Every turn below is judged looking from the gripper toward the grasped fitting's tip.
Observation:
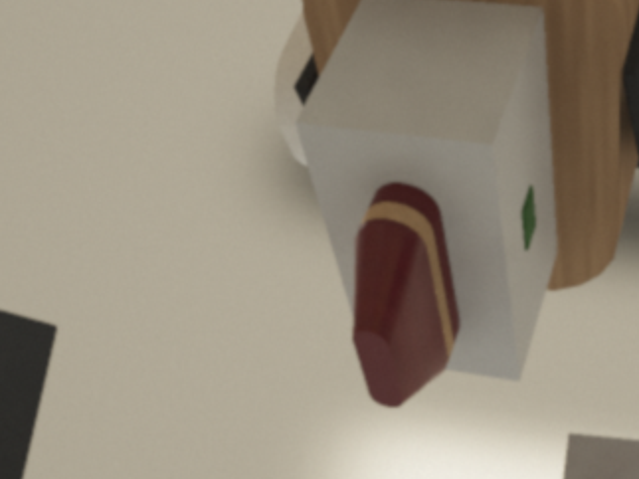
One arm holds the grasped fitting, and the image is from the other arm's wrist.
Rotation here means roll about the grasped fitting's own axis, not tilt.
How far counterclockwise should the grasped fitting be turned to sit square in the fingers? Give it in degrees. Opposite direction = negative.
-10
